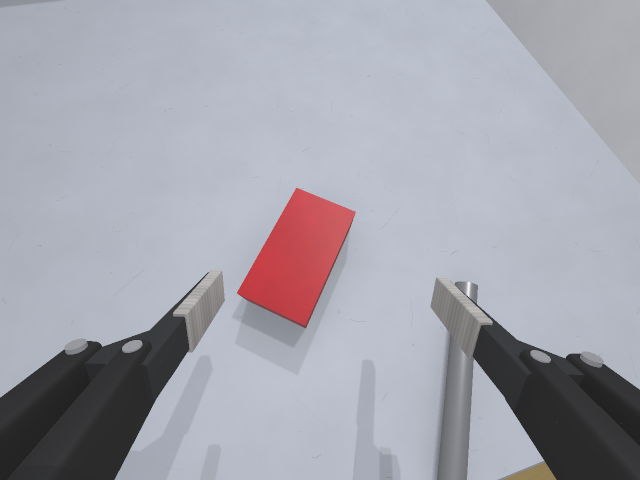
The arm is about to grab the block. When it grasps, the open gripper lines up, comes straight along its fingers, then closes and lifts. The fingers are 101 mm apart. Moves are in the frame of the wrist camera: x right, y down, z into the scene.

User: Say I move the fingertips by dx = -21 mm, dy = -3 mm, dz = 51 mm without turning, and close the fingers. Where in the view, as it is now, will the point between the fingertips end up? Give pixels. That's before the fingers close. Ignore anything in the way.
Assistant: (295, 270)

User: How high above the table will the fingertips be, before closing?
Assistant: 45 mm

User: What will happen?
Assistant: The fingers miss it, and close on air.
